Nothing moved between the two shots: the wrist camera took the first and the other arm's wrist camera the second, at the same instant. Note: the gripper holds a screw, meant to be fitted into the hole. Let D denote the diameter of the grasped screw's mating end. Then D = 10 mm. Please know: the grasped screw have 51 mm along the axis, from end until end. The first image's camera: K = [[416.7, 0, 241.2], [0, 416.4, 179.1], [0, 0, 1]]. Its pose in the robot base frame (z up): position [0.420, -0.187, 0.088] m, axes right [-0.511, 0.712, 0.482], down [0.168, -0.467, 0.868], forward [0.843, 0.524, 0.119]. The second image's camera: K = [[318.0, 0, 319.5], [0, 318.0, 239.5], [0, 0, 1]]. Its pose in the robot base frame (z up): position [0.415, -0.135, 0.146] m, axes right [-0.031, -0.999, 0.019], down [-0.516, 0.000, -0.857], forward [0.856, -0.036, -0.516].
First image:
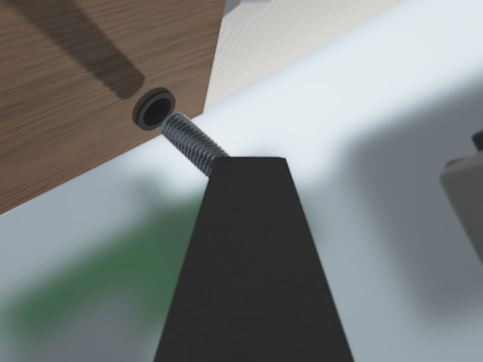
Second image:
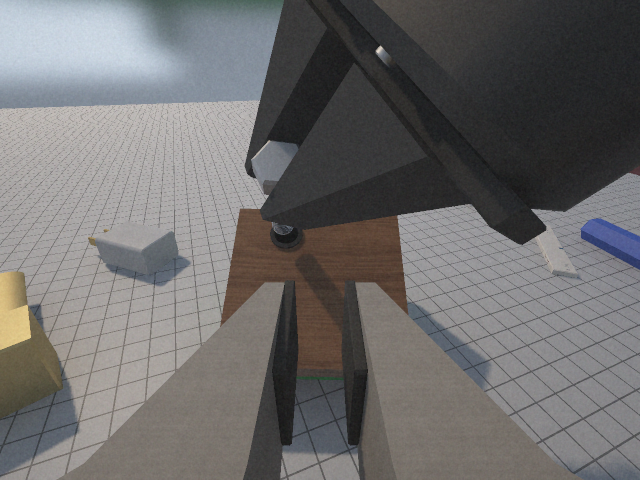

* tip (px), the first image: x=172, y=124
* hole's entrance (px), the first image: x=157, y=112
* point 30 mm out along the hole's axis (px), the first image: x=219, y=171
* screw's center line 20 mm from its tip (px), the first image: x=210, y=159
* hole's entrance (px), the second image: x=286, y=233
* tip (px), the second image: x=283, y=225
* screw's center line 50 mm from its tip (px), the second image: x=280, y=164
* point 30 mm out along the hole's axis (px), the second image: x=279, y=194
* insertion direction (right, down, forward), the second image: [-0.01, 0.47, 0.88]
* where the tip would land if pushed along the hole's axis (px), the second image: x=284, y=232
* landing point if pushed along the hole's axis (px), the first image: x=159, y=111
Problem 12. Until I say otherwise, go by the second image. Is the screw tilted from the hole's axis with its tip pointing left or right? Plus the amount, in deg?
left, 3.0 degrees
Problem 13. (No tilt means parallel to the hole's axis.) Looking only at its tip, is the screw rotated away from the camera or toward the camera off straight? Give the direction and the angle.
Away from the camera, 9.7°
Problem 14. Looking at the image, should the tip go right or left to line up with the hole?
right
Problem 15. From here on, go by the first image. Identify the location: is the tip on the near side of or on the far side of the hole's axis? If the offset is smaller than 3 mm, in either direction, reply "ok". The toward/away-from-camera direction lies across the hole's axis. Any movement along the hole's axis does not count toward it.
ok
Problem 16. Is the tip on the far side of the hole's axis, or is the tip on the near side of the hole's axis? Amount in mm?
far side, 1 mm
